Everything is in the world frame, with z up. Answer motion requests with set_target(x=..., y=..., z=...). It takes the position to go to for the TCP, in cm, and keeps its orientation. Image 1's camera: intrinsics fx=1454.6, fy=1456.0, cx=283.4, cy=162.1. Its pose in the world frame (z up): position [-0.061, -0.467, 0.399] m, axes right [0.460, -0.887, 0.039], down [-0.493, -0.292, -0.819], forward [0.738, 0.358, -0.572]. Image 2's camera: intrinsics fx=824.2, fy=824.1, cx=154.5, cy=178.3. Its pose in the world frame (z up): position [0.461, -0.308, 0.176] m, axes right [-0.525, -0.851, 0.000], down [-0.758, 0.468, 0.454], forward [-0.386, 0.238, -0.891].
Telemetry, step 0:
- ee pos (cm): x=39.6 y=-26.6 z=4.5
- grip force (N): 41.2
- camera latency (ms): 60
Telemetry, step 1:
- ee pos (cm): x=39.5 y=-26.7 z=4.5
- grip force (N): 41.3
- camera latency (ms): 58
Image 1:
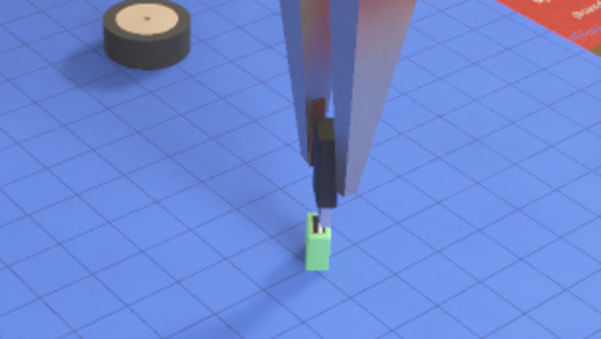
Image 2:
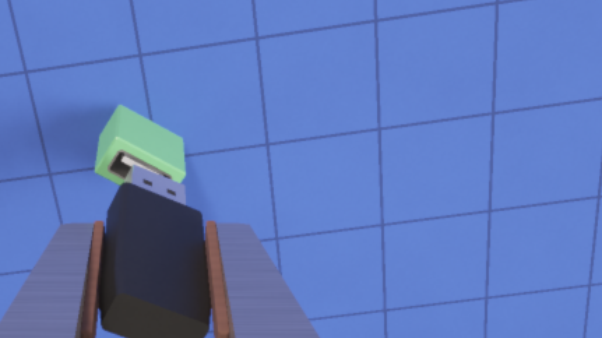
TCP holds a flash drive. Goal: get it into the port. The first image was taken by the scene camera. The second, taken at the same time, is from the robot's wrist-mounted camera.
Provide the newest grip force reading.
41.3 N

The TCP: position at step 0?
x=39.6 y=-26.6 z=4.5
